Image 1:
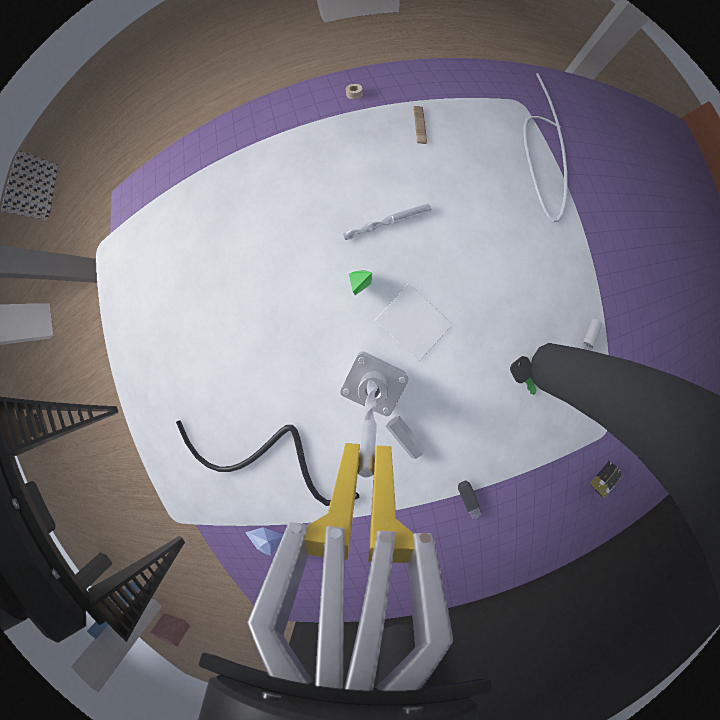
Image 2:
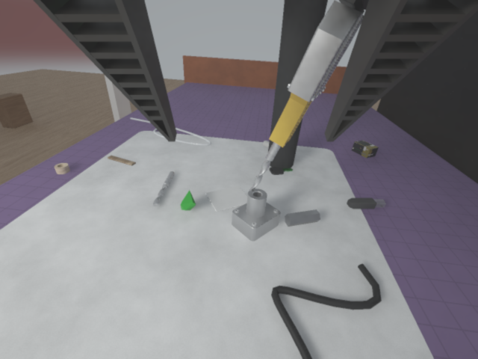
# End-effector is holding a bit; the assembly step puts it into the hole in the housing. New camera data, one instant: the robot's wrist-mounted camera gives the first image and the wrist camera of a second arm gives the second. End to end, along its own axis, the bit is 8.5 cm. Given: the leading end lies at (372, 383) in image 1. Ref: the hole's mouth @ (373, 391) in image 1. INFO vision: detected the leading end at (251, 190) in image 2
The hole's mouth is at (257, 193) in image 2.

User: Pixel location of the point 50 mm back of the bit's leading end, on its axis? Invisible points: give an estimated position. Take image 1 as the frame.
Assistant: (369, 427)
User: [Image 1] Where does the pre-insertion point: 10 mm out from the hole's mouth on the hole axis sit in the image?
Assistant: (372, 395)
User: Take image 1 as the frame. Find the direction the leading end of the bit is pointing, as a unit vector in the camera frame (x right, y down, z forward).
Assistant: [0.08, -0.45, 0.89]
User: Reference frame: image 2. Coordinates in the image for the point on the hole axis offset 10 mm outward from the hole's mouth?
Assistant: (258, 186)
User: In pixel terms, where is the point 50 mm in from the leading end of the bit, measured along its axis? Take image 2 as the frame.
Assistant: (270, 157)
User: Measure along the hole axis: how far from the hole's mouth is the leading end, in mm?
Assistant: 3.0 mm
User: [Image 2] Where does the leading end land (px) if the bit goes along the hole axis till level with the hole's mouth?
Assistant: (251, 192)
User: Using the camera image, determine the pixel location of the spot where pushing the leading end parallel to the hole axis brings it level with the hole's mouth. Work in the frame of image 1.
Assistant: (372, 382)
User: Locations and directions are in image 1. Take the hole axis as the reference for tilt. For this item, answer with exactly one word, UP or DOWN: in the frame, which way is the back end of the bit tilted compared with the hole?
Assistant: DOWN
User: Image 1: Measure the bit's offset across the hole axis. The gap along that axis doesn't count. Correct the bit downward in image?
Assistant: Yes
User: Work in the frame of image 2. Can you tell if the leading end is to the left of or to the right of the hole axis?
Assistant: Left
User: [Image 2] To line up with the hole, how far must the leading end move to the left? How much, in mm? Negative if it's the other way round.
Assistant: -6.9
